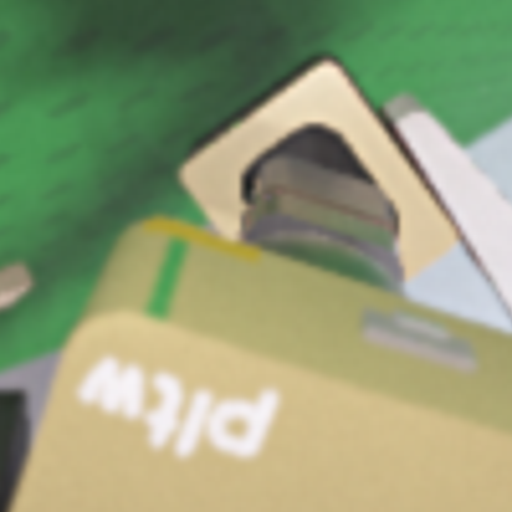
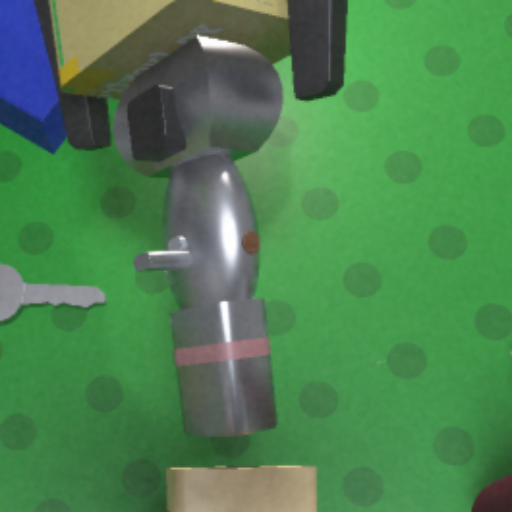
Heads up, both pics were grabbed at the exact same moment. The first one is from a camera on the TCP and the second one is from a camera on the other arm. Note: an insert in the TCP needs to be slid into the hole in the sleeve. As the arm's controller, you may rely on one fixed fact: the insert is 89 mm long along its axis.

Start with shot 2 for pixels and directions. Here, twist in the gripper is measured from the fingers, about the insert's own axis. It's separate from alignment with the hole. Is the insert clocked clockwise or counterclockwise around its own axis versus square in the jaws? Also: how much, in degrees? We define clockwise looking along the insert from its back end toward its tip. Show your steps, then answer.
Across its tip, its midline runs from [207, 436] to [252, 426]
Square in the fingers, that would run from [215, 436] to [244, 426]
So it's rolled about 19° clockwise
=> clockwise, 19°

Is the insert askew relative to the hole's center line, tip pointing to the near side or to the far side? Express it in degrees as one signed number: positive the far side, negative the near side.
+9

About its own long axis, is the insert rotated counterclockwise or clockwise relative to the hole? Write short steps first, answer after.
Across its tip, its midline runs from [207, 436] to [252, 426]
Matched to the hole, that would run from [199, 435] to [260, 427]
So it's rolled about 34° counterclockwise
=> counterclockwise

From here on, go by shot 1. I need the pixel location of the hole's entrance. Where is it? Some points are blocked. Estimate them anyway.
[320, 207]

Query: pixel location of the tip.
[315, 214]

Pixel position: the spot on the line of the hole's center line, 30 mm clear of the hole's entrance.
[325, 241]

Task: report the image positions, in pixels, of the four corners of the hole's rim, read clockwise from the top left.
[233, 180], [321, 116], [406, 232], [318, 296]

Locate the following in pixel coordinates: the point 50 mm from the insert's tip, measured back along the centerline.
[316, 378]

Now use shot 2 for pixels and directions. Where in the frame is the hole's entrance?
[234, 467]

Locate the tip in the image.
[230, 431]

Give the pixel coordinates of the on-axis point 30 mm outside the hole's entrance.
[231, 322]

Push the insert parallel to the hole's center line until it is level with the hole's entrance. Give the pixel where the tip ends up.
[231, 467]

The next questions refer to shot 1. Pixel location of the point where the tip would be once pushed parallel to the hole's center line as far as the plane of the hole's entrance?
[314, 207]

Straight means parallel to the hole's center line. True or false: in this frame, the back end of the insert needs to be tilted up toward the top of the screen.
True

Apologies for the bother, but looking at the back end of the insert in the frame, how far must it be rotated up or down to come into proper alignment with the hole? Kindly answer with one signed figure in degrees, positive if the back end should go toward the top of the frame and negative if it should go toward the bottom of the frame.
+10°
